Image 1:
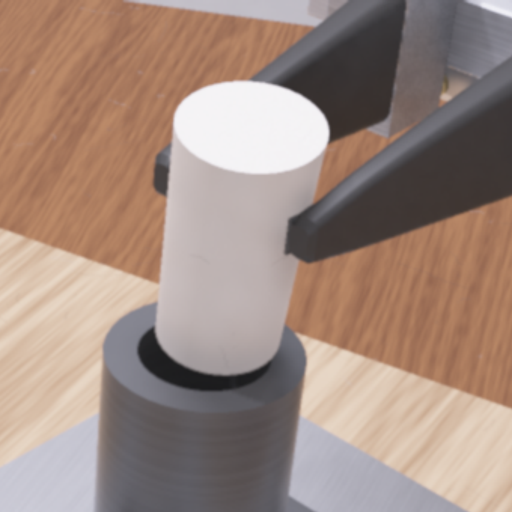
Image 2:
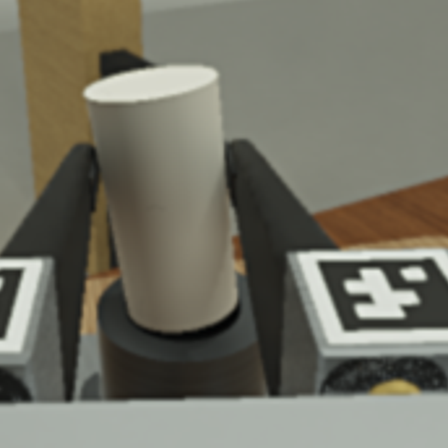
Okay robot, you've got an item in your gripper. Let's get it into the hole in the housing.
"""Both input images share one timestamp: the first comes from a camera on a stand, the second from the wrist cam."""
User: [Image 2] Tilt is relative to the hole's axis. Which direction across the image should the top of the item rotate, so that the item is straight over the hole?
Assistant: Right

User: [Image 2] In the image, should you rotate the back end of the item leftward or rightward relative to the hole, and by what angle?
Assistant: Rightward, 7°

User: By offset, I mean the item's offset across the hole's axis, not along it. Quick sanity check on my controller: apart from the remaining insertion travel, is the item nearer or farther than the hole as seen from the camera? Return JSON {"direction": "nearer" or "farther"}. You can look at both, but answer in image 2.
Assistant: {"direction": "nearer"}

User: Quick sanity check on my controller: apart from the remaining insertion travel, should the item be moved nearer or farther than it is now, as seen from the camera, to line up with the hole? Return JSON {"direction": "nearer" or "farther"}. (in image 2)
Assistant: {"direction": "farther"}

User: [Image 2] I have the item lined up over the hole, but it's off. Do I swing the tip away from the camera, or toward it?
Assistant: Away from the camera.

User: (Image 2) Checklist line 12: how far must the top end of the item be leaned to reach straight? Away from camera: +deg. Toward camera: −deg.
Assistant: -5°
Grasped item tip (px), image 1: (217, 332)
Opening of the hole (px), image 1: (204, 352)
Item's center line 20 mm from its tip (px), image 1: (232, 243)
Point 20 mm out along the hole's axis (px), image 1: (213, 254)
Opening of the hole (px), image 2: (183, 306)
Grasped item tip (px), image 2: (182, 301)
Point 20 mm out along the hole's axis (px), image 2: (182, 216)
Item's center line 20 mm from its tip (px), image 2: (168, 206)
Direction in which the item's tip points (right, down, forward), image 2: [0.14, 0.95, 0.29]
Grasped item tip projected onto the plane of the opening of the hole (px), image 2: (182, 314)
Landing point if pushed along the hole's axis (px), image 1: (216, 346)

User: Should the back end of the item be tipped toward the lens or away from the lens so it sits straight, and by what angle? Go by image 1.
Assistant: Away from the lens, 8°

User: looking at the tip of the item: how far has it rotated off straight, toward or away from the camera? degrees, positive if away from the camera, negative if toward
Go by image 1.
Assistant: +8°
